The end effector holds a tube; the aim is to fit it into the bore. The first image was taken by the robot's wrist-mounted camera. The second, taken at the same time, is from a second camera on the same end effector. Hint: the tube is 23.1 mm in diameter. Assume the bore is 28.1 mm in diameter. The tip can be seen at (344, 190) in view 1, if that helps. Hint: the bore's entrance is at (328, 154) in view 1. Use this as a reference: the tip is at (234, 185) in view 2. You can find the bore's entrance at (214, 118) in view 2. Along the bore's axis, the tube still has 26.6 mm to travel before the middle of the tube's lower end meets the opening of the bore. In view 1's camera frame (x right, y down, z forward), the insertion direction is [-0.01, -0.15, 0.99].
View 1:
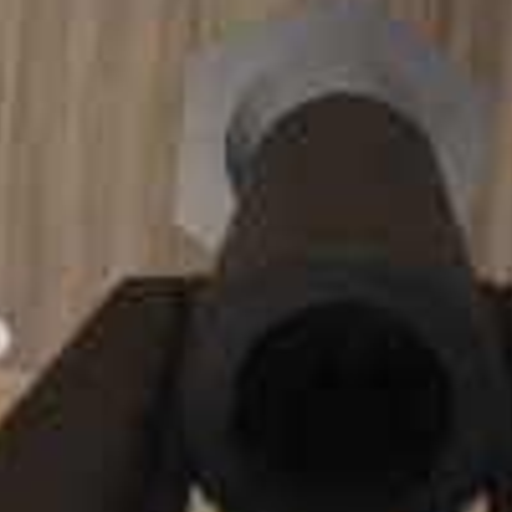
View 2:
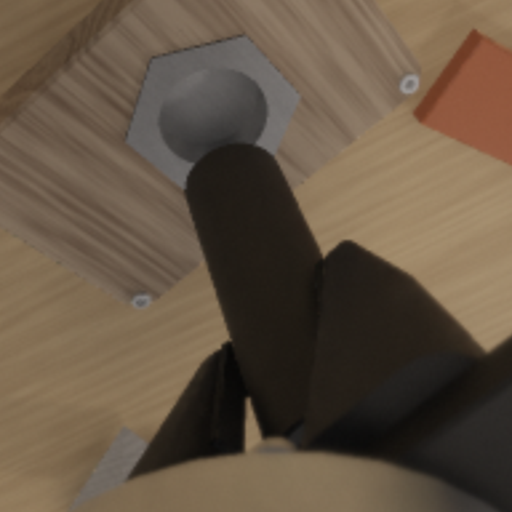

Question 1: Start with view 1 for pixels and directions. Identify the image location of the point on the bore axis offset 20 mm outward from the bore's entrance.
(326, 183)
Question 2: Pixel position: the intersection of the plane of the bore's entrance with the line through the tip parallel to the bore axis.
(345, 150)
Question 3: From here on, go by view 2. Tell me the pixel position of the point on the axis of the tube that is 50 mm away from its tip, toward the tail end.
(295, 339)
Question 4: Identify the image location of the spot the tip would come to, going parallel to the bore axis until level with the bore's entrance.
(209, 125)
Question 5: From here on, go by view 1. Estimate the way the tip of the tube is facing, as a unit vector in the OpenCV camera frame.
[-0.01, -0.16, 0.99]
